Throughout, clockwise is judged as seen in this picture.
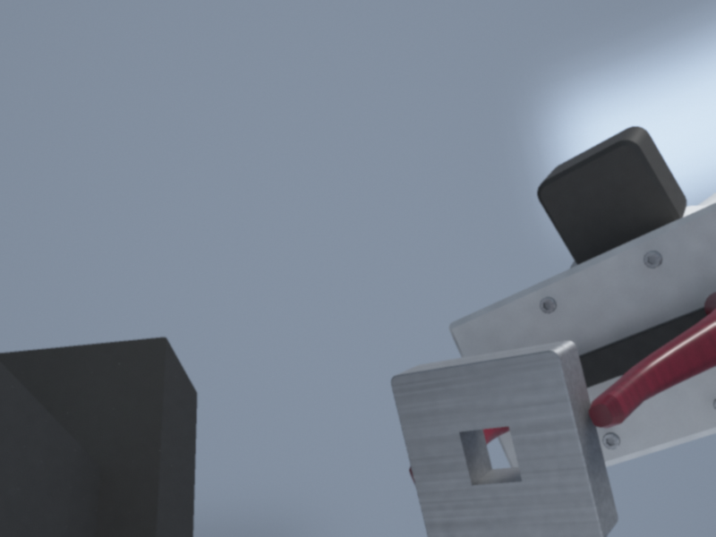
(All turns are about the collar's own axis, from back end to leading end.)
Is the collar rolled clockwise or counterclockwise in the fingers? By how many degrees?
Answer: 12.0° clockwise
